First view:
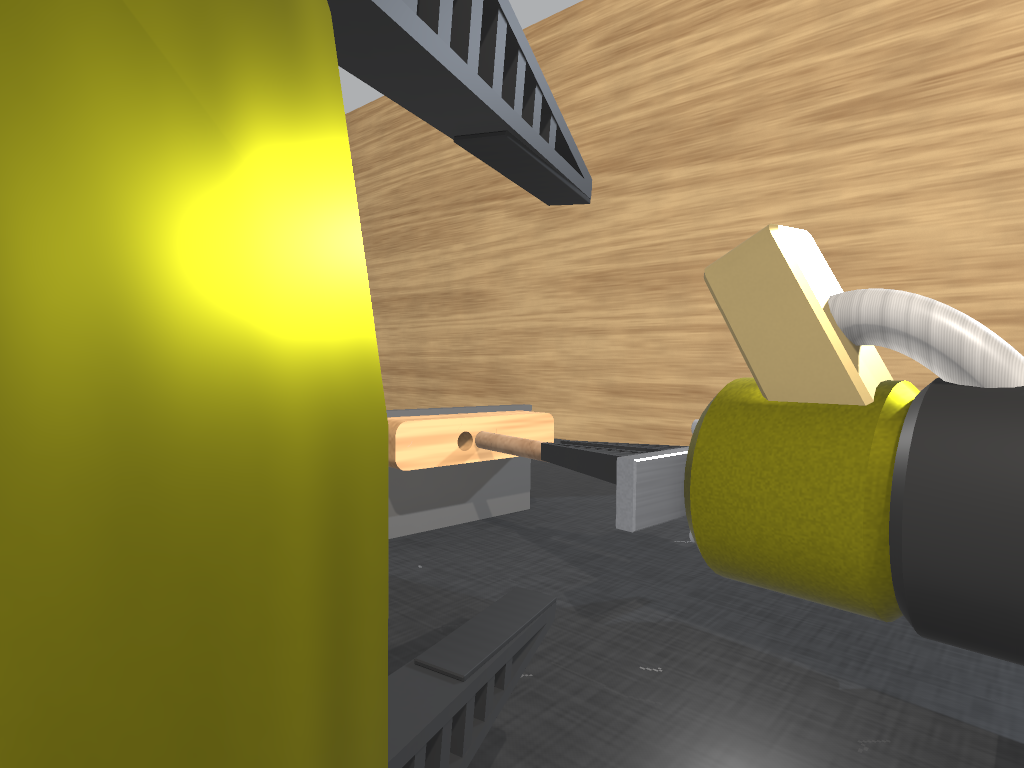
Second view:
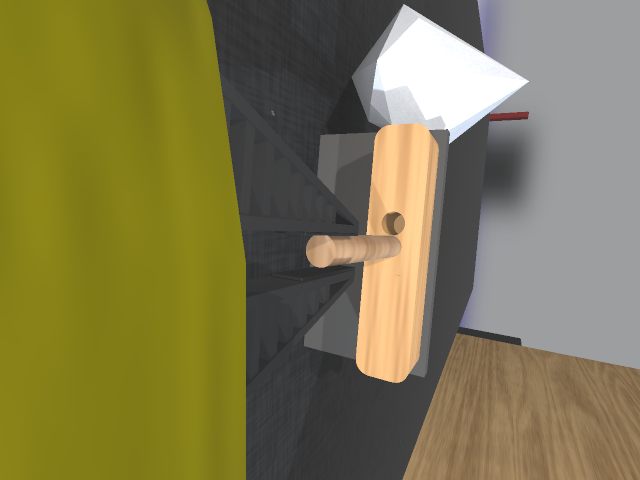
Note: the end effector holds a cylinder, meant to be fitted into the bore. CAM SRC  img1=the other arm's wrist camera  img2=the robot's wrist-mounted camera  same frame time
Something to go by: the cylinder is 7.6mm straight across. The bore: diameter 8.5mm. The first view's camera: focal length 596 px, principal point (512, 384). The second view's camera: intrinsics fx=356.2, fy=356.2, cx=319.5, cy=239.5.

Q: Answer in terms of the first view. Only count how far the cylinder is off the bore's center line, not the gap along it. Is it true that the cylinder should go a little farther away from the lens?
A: No
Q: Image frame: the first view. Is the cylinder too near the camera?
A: No
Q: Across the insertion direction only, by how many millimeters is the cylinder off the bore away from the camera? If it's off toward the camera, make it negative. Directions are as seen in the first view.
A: +7.9 mm
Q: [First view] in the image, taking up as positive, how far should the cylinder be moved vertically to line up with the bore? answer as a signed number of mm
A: -1.8 mm
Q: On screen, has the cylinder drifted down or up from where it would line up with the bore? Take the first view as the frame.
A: Up
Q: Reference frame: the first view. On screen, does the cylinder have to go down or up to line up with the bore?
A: Down
